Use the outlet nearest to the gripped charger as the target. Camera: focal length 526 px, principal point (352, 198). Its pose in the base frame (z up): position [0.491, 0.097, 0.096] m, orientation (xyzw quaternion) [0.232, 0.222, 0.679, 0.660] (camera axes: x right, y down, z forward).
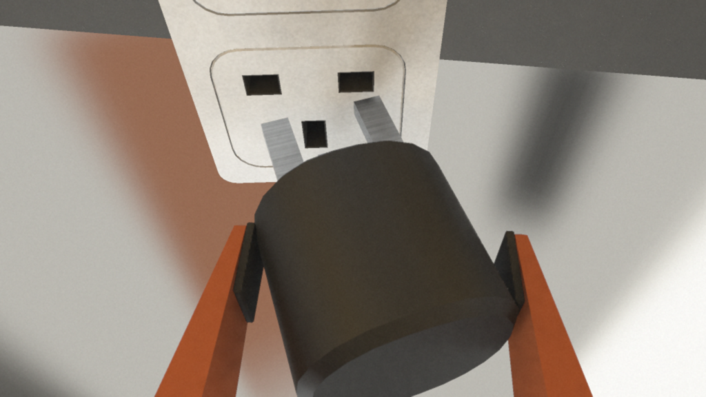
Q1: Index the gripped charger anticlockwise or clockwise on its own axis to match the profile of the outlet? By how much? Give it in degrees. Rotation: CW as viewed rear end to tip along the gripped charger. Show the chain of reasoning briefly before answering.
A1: Across its tip, its midline runs from (267, 156) to (377, 128)
Matched to the outlet, that would run from (267, 156) to (377, 128)
So it's rolled about 0°
So: 0°
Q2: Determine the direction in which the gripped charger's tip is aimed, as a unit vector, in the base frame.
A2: [0.96, -0.29, -0.01]
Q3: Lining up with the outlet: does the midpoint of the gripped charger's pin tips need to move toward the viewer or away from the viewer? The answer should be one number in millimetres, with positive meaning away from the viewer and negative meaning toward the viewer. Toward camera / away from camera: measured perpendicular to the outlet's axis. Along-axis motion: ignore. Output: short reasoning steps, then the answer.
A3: Tip at (323, 142), outlet at (312, 113)
Gap along the axis ≈ 6.1 mm
Pushed straight in, it lands at (324, 124)
Its miss has a component of 10.7 px away from the viewer
Scale that way ≈ 2.89 px/mm
Offset = 10.7 / 2.89 = 3.7 mm
So: -3.7
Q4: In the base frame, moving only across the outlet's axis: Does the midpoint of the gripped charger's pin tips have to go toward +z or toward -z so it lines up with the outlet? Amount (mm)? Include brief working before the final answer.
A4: Move to the right ≈ -3.0 mm, along [0.00, 1.00, 0.09]
Move away from the viewer ≈ -3.7 mm, along [0.00, -0.09, 1.00]
z: -3.0 × 0.09 + -3.7 × 1.0 = -4.0 mm
So: 4.0 mm -z
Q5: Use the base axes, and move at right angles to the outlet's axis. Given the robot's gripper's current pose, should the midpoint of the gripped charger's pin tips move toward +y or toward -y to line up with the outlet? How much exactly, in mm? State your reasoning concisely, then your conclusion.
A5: Move to the right ≈ -3.0 mm, along [0.00, 1.00, 0.09]
Move away from the viewer ≈ -3.7 mm, along [0.00, -0.09, 1.00]
y: -3.0 × 1.0 + -3.7 × -0.09 = -2.7 mm
So: 2.7 mm -y
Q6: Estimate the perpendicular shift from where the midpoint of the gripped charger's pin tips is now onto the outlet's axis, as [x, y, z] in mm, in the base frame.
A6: [0.0, -2.6, -4.0]
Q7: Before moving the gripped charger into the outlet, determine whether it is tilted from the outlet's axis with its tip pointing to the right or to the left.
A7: Left
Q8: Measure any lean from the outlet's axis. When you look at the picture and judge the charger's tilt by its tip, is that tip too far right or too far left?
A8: The tip is too far left.
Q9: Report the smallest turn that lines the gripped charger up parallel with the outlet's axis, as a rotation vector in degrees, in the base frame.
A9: [0, -1, 17]
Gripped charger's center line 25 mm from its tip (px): (355, 221)
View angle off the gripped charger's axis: 48°
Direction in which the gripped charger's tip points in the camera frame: [-0.31, -0.76, 0.57]
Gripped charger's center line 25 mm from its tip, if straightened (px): (322, 225)
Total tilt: 17°
